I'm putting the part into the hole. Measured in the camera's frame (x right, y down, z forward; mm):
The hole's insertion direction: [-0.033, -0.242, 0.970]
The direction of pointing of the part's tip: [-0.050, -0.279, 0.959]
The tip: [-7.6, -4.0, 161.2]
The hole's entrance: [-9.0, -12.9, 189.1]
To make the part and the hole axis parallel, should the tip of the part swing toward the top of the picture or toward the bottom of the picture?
down
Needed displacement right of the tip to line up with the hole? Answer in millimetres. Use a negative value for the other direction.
-0.5
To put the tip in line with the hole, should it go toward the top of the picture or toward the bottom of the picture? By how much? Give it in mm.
2.0 mm up
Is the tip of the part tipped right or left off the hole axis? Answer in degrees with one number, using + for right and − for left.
-1
